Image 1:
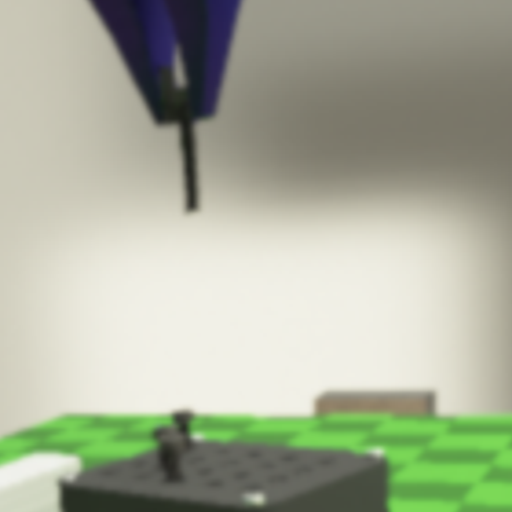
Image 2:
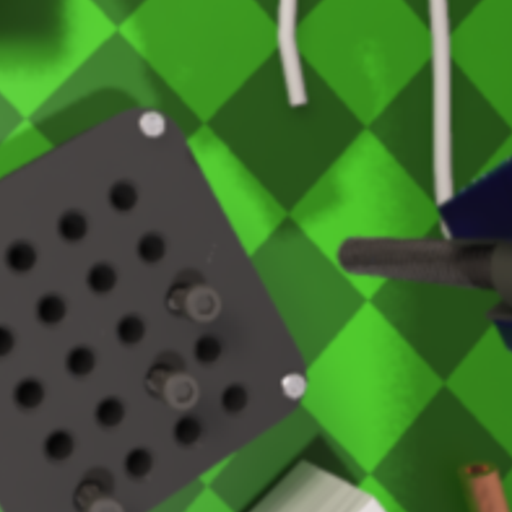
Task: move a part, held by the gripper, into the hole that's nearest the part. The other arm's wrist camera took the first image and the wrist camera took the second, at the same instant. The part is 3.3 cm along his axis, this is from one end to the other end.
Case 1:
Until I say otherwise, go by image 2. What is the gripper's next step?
Move the part 0.7 mm toward the camera. Then push it straight in.
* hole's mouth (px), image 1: [210, 483]
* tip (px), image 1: [192, 212]
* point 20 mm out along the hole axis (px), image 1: [205, 413]
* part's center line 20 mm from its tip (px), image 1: [187, 137]
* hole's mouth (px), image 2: [154, 248]
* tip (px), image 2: [352, 254]
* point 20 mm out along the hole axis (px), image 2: [188, 250]
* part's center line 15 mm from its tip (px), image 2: [429, 260]
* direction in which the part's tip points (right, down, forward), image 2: [-0.22, -0.01, 0.97]
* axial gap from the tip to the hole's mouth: 74.8 mm
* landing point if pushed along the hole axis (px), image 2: [157, 247]
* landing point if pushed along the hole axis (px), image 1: [208, 484]
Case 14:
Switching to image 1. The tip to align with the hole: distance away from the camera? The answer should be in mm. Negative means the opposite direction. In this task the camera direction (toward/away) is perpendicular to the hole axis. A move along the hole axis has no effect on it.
0.6
